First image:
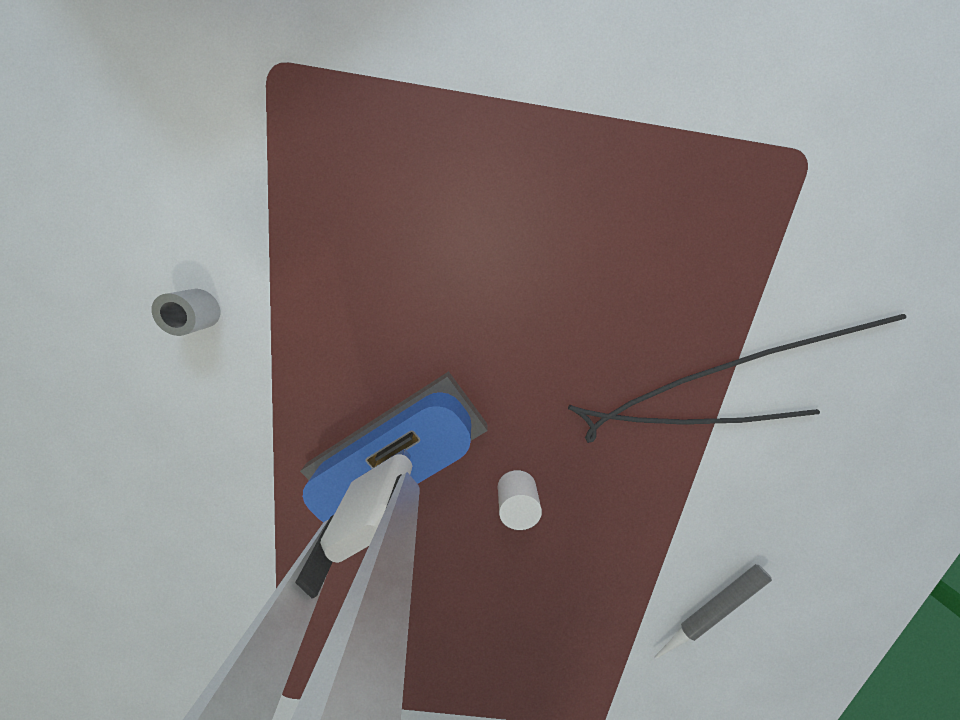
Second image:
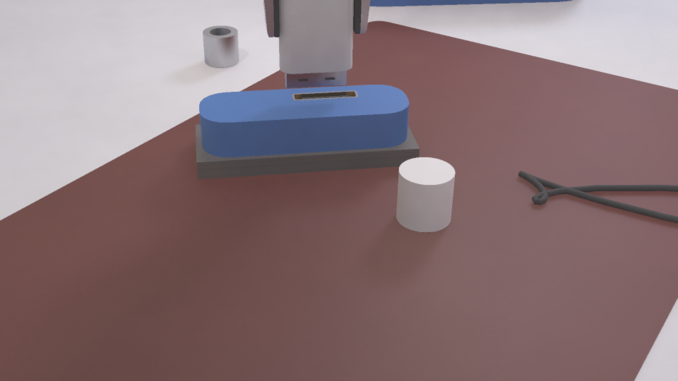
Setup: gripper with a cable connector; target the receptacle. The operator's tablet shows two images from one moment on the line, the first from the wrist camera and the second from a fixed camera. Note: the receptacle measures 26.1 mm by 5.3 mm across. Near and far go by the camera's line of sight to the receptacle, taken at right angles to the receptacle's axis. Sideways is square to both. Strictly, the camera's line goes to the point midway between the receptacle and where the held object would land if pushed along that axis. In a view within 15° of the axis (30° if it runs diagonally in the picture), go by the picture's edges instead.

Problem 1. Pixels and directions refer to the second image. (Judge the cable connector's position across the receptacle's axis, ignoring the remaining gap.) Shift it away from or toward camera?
Away
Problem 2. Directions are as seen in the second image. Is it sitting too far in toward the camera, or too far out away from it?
Too far in toward the camera
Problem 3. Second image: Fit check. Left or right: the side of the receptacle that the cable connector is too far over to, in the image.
Left
